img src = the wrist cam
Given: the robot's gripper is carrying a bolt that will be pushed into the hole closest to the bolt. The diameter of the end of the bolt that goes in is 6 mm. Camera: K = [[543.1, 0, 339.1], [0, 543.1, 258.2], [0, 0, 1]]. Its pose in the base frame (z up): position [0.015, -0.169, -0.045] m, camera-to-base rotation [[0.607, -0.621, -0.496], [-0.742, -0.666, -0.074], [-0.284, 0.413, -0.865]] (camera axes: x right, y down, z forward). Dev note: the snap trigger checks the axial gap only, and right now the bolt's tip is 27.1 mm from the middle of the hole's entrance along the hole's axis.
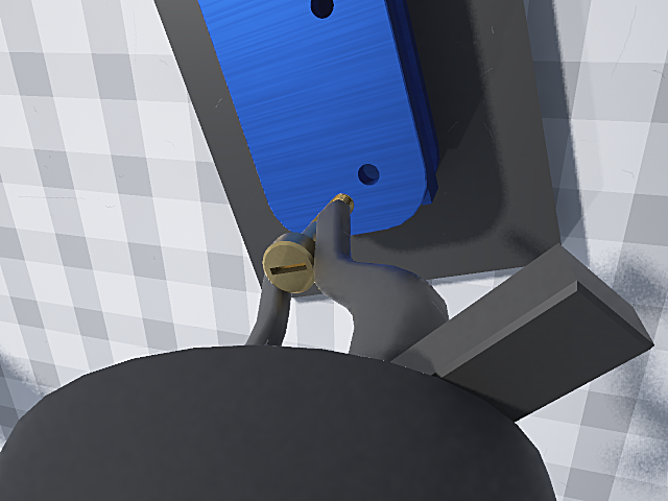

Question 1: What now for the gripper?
It's lined up and straight, so push it straight in.
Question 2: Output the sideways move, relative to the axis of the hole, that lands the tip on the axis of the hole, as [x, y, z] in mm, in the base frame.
[0.0, 0.0, 0.0]
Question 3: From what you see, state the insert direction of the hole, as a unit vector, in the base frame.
[0.00, 0.00, -1.00]
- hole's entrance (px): (368, 174)
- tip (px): (343, 204)
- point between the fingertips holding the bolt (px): (306, 235)
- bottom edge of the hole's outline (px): (368, 185)
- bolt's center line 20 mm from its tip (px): (319, 233)
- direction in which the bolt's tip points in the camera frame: [0.28, -0.41, 0.87]
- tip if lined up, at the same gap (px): (343, 204)
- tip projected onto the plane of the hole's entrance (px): (368, 174)
